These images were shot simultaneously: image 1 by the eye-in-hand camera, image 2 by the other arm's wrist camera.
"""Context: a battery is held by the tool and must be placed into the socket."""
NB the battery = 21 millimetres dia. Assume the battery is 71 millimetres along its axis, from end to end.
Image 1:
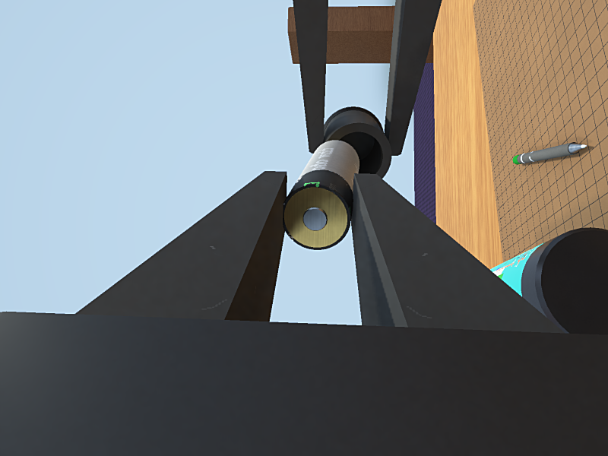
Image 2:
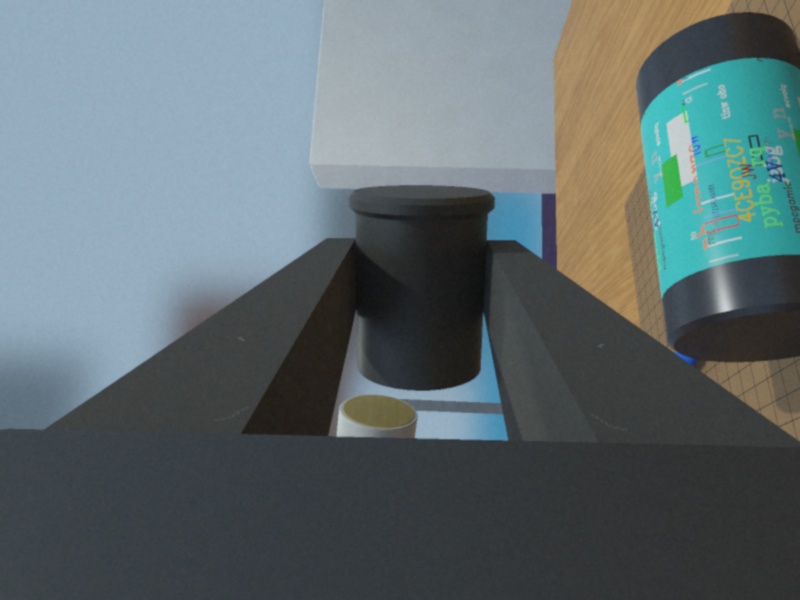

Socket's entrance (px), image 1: [357, 157]
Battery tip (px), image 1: [335, 163]
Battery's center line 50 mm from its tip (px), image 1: [322, 197]
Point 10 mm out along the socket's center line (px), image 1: [358, 162]
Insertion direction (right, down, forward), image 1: [0.04, -0.39, 0.92]
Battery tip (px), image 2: [378, 410]
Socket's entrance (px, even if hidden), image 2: [418, 364]
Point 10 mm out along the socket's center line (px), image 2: [418, 400]
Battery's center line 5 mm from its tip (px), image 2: [376, 427]
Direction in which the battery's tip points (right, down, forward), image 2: [0.11, -0.96, -0.26]
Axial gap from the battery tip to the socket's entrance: 13.1 mm
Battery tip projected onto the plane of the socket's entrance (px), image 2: [378, 364]
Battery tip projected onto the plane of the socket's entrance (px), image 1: [334, 156]
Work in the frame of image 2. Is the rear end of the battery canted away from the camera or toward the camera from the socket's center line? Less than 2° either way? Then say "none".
none
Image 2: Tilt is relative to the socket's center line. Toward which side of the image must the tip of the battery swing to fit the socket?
Left
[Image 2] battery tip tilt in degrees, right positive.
6
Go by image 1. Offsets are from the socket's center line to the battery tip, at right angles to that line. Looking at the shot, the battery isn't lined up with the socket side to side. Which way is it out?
Left
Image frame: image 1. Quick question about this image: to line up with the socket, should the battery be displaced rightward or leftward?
It should be displaced rightward.
